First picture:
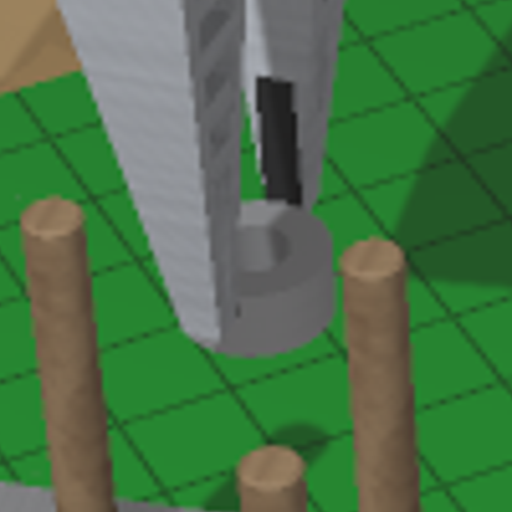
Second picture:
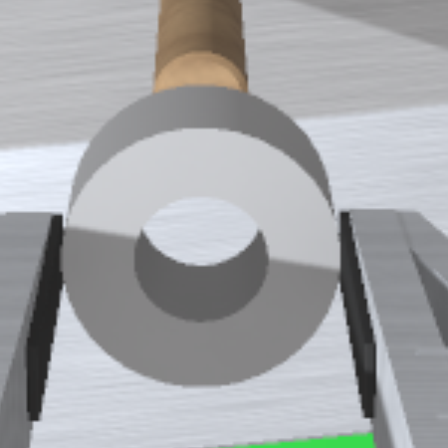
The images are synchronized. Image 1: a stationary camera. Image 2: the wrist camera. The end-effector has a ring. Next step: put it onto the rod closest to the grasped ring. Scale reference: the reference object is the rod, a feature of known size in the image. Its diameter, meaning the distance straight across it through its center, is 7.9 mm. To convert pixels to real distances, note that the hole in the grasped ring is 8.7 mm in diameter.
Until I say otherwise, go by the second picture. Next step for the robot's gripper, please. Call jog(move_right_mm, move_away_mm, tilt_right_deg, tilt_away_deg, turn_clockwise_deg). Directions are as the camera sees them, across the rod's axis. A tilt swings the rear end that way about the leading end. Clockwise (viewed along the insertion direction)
jog(0.0, 0.0, 0, 0, 0)
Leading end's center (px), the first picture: (257, 310)
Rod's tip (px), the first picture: (270, 464)
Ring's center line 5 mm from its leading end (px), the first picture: (254, 274)
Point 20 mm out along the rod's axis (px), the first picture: (258, 325)
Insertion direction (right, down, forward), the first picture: [0.08, 0.68, 0.73]
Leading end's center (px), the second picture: (201, 207)
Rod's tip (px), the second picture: (200, 99)
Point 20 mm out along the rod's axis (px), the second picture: (201, 195)
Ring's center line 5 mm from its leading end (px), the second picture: (201, 237)
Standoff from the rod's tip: 22 mm
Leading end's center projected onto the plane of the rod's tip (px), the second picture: (200, 100)
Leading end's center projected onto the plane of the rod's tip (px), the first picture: (270, 464)
